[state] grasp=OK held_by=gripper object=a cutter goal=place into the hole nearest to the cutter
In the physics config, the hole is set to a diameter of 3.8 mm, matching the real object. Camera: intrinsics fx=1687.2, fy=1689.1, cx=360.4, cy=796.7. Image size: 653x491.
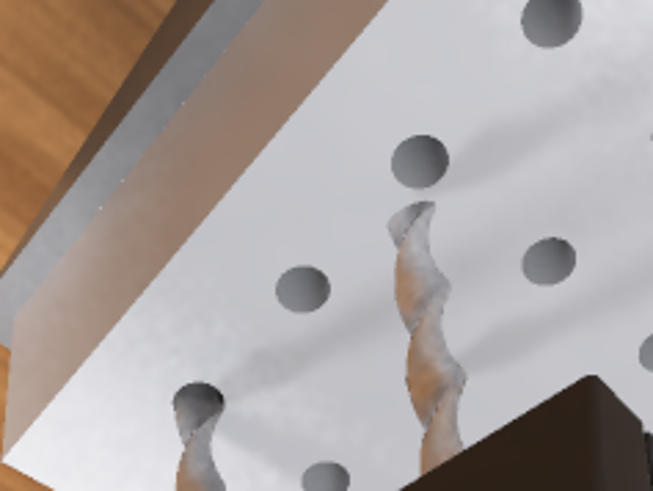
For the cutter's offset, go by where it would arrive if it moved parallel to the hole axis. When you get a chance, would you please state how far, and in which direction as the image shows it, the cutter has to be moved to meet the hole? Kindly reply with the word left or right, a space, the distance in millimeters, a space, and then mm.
right 1 mm

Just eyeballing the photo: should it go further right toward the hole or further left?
It should go further right.

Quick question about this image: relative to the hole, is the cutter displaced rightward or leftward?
It's displaced leftward.

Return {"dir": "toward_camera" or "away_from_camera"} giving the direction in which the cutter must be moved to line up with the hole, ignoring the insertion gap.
{"dir": "toward_camera"}
